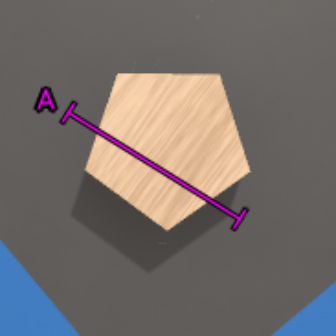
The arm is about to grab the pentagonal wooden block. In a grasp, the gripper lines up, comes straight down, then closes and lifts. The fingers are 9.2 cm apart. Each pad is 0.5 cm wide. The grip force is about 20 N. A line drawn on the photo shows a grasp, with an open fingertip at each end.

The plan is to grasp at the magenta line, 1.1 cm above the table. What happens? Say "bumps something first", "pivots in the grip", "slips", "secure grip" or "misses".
secure grip
